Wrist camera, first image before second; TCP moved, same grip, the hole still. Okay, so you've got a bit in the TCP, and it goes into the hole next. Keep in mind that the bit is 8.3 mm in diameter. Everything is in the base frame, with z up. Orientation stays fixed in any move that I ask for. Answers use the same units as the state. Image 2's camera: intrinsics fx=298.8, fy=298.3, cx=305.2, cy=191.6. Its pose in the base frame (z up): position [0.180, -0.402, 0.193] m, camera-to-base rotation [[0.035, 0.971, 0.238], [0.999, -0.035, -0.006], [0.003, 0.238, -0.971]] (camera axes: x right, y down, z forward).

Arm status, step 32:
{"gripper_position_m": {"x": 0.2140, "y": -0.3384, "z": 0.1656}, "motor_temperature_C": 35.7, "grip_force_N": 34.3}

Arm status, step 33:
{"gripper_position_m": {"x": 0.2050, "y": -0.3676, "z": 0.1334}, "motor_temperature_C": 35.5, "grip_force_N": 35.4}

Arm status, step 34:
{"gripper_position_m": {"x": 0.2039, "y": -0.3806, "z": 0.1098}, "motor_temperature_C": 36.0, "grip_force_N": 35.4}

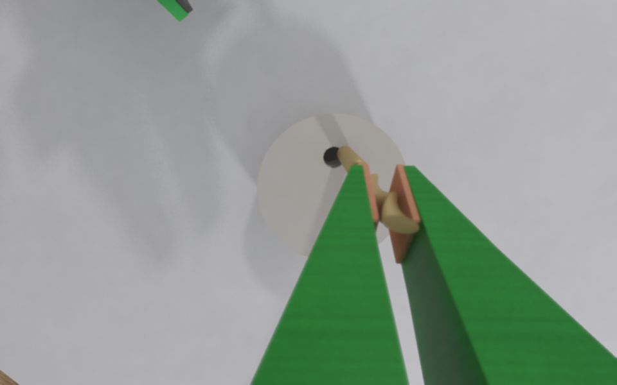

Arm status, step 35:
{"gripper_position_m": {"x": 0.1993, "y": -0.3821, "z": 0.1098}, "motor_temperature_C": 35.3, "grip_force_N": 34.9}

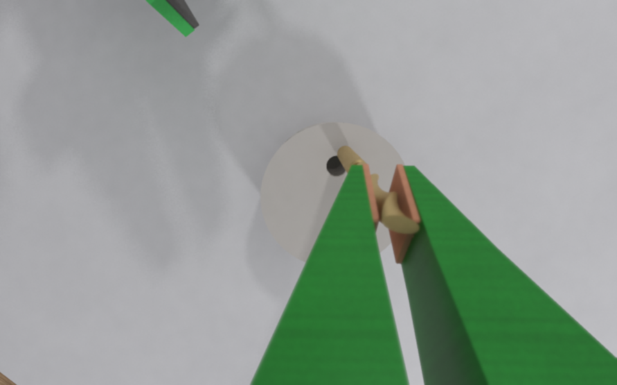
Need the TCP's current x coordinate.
0.1993 m
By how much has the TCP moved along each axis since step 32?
{"x": -0.0147, "y": -0.0437, "z": -0.0558}
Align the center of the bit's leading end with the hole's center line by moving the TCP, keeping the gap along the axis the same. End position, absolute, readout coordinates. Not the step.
{"x": 0.2061, "y": -0.3863, "z": 0.1098}
